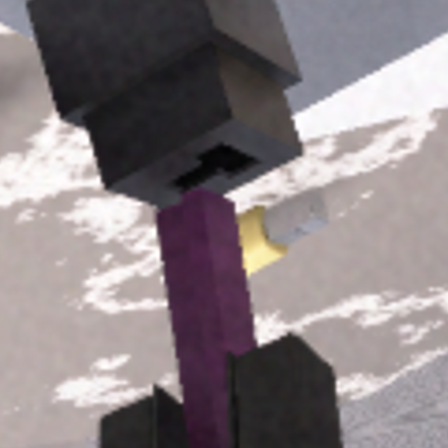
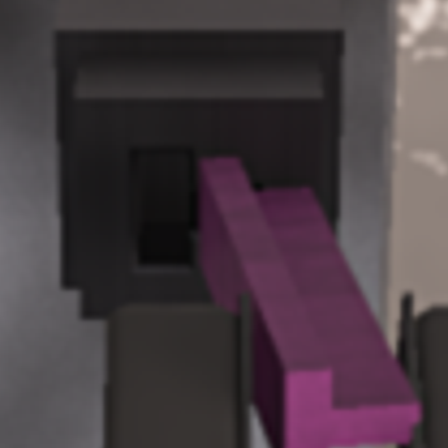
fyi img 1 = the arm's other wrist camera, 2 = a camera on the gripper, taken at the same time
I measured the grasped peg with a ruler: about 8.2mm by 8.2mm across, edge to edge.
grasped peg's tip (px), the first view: [188, 203]
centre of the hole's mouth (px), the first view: [206, 171]
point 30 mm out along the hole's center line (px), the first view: [282, 409]
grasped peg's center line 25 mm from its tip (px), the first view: [220, 408]
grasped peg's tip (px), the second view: [255, 208]
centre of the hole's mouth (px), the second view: [198, 211]
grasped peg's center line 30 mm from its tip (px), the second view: [337, 395]
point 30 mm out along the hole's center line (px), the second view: [197, 396]
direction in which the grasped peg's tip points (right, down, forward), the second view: [-0.15, -0.43, 0.89]
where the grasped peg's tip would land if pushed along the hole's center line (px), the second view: [254, 197]
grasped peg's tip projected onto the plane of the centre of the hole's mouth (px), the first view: [183, 188]
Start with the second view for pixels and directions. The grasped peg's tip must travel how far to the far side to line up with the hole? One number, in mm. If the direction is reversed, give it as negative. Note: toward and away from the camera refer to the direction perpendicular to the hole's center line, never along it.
1.1
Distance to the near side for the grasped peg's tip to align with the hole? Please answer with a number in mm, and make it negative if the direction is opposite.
-1.1
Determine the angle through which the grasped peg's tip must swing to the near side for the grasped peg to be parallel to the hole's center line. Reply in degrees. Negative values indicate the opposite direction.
-0.5
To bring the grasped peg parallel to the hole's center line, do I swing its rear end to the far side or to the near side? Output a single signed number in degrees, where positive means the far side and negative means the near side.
-0.5
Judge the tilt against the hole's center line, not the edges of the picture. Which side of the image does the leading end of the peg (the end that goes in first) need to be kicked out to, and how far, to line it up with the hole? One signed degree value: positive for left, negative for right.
-8.8°
